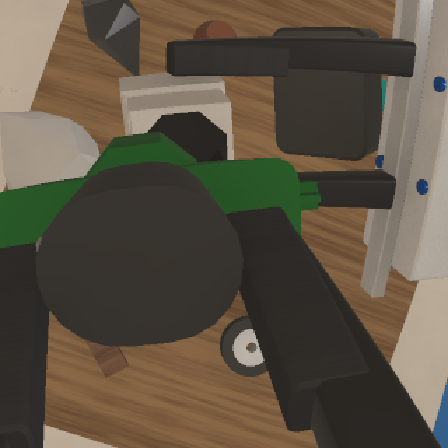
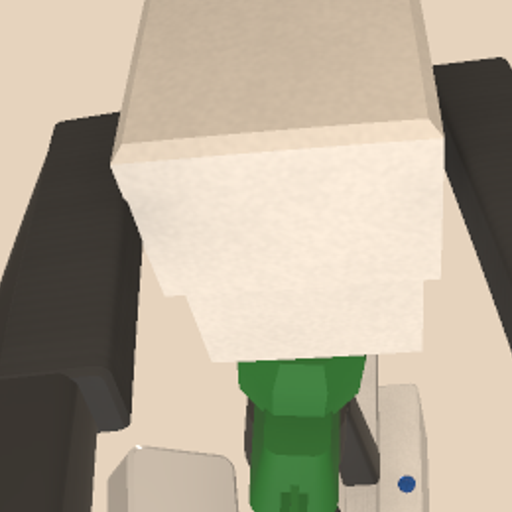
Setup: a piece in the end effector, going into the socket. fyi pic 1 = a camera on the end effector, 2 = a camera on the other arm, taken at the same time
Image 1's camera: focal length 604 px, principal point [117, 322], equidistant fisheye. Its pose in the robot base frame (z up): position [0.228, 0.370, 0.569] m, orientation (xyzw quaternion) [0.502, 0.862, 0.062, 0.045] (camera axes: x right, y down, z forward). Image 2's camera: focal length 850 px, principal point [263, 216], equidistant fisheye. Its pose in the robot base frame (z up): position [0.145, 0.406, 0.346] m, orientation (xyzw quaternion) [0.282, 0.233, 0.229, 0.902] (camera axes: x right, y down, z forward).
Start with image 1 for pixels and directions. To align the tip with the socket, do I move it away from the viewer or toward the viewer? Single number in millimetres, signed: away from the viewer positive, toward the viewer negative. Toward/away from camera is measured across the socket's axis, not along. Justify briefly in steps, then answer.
Image 1: tip at [144, 181], socket at [184, 154]
Image 2: tip at [303, 319], socket at [315, 273]
Let g be the gap along the axis, d the offset away from image 1's camera, and s the offset to the right in image 1
s ≈ -9.7 mm
In image 1 it looks 2.3 mm out along the axis: 0.33 g + 0.94 d + 0.09 s = 2.3
In image 2 it looks 6.7 mm out along the axis: 0.58 g + 0.22 d + 0.78 s = 6.7
Solving: g = 26.9 mm, d = -6.1 mm
Answer: 6.1
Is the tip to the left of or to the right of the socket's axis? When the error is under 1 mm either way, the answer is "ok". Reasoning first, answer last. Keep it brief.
Tip at [144, 181], socket at [184, 154]
Gap along the axis ≈ 26.7 mm
Pushed straight in, it lands at [138, 142]
Its miss has a component of 40.7 px to the left
Scale that way ≈ 4.21 px/mm
Offset = 40.7 / 4.21 = 9.7 mm
Answer: left
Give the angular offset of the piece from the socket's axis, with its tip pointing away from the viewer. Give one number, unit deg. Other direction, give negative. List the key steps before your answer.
If it were straight, the piece would be seen about 21° from end-on
It's seen about 13° from end-on
Its tail end leans 21 - 13 = 8° toward the viewer, so its tip points away from the viewer
Answer: 8
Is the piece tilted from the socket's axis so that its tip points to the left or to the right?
right
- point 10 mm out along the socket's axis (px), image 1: [189, 168]
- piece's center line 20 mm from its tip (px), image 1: [143, 208]
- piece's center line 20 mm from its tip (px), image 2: [299, 374]
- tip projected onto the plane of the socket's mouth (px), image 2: [281, 209]
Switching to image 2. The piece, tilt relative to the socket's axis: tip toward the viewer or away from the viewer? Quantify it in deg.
toward, 4°
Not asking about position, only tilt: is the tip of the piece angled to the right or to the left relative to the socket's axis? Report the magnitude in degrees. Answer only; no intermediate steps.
right, 8°
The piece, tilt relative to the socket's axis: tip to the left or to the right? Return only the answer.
right
